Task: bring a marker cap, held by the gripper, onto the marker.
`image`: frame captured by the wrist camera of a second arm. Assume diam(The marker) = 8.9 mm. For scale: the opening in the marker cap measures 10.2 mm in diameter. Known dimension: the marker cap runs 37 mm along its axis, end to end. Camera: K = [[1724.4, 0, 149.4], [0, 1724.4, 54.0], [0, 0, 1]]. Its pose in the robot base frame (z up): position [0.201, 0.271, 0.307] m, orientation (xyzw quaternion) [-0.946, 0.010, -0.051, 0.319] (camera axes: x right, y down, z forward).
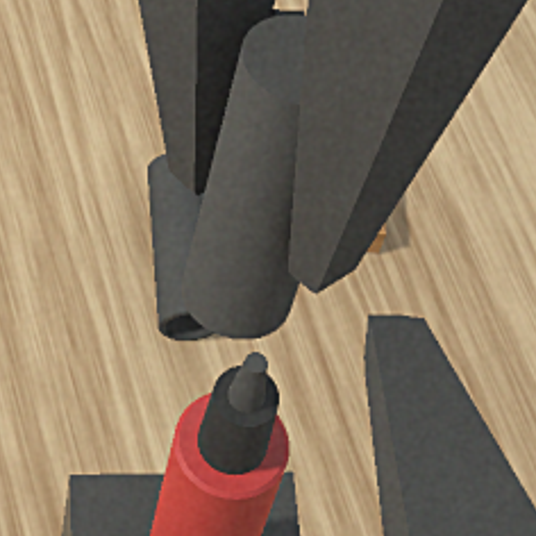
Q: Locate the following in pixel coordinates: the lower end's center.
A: (236, 295)

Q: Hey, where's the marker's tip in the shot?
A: (256, 362)

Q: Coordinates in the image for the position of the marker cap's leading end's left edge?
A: (182, 279)

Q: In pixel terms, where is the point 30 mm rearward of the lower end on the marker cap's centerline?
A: (290, 111)

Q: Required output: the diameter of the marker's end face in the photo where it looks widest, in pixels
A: 23 px

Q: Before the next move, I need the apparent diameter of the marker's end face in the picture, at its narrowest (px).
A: 20 px

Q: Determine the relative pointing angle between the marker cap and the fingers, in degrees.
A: 7°

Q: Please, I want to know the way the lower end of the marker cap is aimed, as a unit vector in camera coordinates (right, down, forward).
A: [-0.14, 0.71, 0.69]

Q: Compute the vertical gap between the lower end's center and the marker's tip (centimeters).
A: 1.05 cm

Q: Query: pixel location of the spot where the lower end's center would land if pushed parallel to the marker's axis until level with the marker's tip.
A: (224, 340)

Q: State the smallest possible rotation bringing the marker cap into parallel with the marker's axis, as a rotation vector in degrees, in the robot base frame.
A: [8, -4, 0]

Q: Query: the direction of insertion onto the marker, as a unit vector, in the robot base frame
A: [0.00, 0.00, -1.00]

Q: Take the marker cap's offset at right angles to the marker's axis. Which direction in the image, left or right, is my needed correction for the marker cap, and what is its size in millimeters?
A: Right, 4.2 mm

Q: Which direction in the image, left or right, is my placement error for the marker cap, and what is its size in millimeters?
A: Left, 4.2 mm

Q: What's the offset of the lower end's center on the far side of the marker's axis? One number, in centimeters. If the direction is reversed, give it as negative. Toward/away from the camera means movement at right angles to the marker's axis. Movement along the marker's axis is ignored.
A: 0.16

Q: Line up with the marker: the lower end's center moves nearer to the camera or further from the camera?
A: nearer

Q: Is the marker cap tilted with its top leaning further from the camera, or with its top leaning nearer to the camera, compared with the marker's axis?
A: further

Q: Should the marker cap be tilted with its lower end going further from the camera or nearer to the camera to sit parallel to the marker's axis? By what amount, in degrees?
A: further, 9°

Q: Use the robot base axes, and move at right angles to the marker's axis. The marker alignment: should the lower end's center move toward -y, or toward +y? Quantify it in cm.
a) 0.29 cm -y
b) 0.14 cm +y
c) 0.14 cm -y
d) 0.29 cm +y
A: a
